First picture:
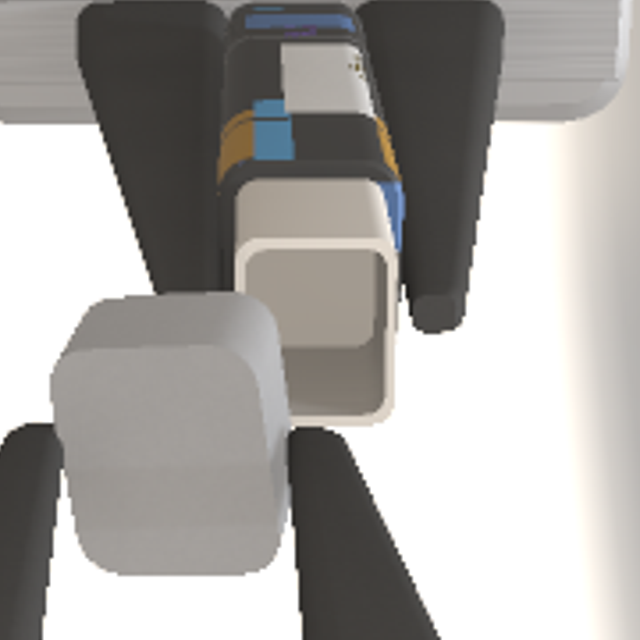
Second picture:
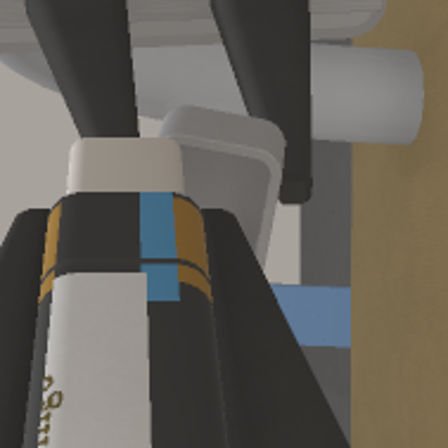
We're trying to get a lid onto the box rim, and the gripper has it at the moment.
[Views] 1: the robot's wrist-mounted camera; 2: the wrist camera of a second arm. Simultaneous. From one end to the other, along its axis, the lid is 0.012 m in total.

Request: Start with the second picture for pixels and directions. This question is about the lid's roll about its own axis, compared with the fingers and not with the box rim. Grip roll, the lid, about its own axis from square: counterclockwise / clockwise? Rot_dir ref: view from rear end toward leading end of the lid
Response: Counterclockwise
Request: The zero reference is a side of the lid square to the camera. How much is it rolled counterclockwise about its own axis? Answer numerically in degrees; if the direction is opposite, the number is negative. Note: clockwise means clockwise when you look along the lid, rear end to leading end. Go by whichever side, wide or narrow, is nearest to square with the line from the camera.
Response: -2.9
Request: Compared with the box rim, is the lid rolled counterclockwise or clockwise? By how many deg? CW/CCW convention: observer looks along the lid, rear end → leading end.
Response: Counterclockwise, 6.9°
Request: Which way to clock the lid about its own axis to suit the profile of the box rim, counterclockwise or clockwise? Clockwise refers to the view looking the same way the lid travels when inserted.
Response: Clockwise
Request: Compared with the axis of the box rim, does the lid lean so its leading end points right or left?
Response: Left
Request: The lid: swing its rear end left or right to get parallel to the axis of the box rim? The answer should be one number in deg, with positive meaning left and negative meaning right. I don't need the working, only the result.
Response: 9.7
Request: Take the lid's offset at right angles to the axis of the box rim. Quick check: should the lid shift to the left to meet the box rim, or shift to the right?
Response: It should shift to the left.
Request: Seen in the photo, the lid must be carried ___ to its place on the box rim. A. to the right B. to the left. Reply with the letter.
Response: B
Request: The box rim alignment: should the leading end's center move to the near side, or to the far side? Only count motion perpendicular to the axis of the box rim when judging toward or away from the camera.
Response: Near side
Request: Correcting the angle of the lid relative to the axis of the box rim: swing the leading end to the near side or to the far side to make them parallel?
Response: Far side
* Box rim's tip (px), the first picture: [315, 333]
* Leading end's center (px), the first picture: [189, 404]
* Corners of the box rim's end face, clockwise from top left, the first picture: [234, 238], [398, 237], [394, 426], [236, 426]
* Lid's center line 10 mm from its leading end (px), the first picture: [169, 453]
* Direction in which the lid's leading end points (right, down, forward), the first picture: [0.19, -0.36, 0.91]
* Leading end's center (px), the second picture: [208, 213]
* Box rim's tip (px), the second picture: [125, 199]
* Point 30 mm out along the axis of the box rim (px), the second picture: [125, 112]
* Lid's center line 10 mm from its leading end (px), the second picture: [214, 185]
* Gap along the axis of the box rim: 5.1 mm
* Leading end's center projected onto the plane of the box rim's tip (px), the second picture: [210, 230]
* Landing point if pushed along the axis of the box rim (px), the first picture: [191, 383]
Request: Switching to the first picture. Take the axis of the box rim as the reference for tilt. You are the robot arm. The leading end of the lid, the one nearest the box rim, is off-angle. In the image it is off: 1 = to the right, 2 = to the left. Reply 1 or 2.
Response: 1
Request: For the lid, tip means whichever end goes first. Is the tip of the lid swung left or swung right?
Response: It's swung right.
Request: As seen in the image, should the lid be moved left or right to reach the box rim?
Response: Right
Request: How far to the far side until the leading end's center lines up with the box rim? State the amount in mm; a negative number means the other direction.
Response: -5.8
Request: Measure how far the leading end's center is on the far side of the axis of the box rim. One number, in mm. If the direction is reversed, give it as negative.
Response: 5.8
